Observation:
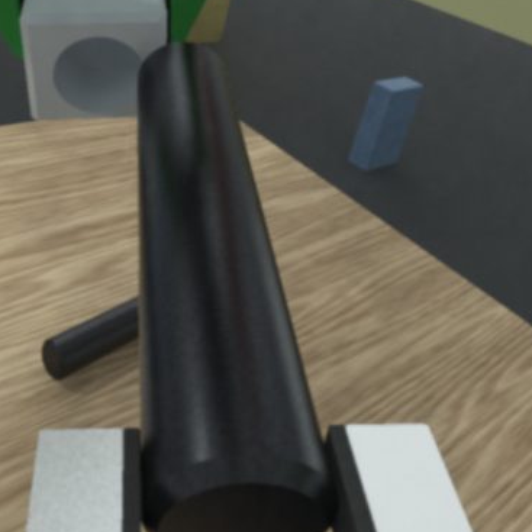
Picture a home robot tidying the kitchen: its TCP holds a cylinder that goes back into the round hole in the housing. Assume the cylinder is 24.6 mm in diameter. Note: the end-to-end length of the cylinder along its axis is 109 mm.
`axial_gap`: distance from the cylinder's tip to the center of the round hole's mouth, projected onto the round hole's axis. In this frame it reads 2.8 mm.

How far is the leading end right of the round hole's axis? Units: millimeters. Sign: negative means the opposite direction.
22.6

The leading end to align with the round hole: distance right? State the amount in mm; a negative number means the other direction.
-22.6

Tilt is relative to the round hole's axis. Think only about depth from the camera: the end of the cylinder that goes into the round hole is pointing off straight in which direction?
Away from the camera

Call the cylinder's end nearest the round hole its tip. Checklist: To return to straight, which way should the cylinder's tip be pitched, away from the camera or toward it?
The tip should be pitched 5° toward the camera.
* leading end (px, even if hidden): (181, 78)
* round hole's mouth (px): (99, 76)
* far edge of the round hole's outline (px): (102, 113)
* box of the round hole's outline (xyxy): [52, 37, 145, 113]
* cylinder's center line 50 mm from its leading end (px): (198, 202)
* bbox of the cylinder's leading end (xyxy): [144, 45, 219, 109]
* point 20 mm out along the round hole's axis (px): (97, 122)
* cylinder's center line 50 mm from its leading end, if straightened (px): (201, 216)
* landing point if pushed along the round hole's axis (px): (180, 72)
